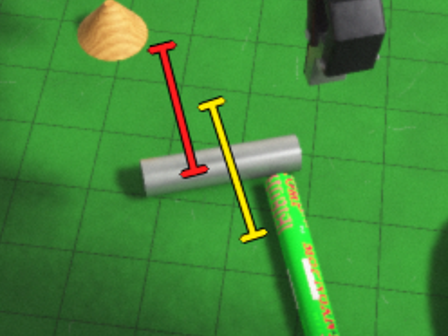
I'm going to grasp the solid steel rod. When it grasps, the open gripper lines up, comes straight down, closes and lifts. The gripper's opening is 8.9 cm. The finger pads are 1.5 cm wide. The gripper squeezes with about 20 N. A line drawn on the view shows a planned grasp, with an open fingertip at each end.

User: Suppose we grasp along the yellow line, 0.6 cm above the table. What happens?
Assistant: It's held firmly, and lifts cleanly.
